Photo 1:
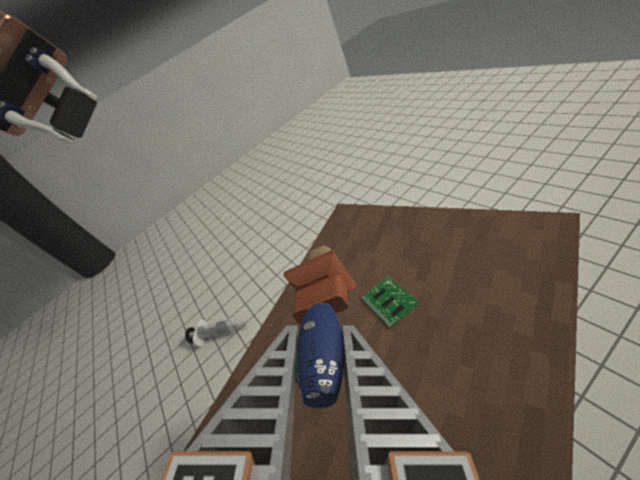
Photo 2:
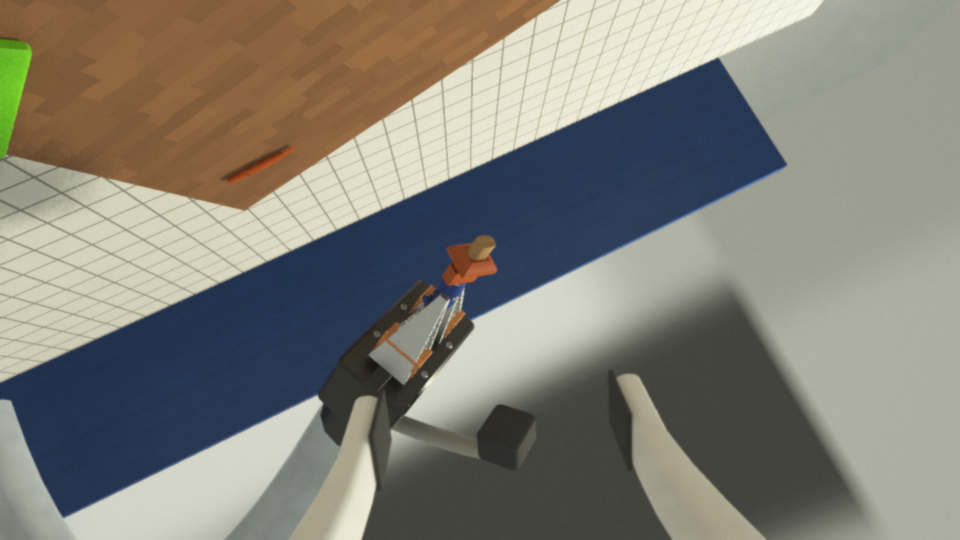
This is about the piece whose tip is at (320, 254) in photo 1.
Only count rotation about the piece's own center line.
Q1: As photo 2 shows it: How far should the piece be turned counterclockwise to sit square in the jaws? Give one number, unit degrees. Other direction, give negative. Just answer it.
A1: 30

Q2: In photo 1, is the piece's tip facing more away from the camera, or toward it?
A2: away

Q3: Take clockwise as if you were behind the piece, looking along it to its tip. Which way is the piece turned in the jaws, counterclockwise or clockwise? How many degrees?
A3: counterclockwise, 30 degrees
